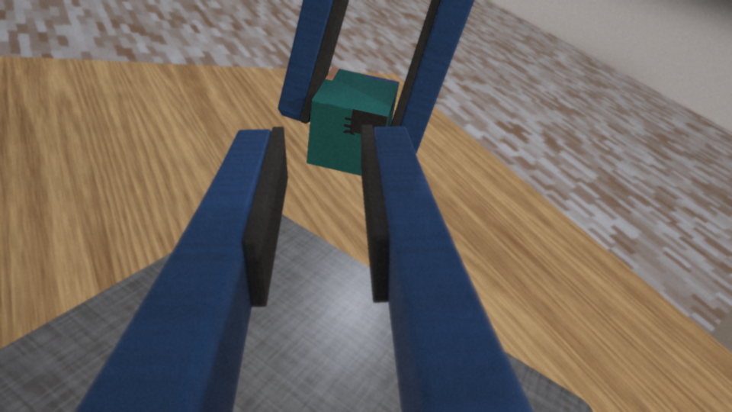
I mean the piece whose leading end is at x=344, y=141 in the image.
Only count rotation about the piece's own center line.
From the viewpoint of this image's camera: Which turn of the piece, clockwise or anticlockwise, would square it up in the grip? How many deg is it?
clockwise, 6°

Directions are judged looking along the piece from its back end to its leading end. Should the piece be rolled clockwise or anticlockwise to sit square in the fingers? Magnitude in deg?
anticlockwise, 6°

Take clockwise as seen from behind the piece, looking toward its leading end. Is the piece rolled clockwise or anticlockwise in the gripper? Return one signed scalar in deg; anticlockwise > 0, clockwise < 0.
-6

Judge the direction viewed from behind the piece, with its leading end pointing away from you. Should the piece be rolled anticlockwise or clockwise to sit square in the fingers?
anticlockwise
